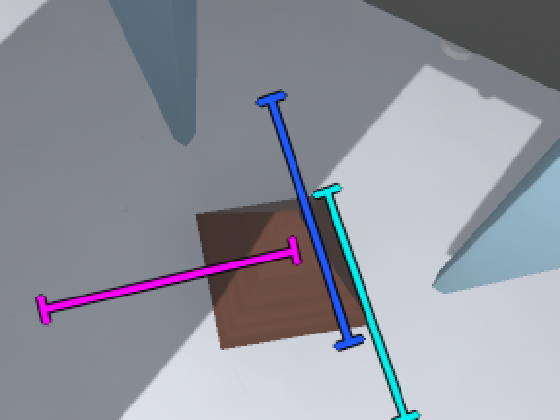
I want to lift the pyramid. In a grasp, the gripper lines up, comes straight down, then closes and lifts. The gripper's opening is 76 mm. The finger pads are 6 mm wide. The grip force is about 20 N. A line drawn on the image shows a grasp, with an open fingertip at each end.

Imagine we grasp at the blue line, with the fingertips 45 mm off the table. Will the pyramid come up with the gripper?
No.
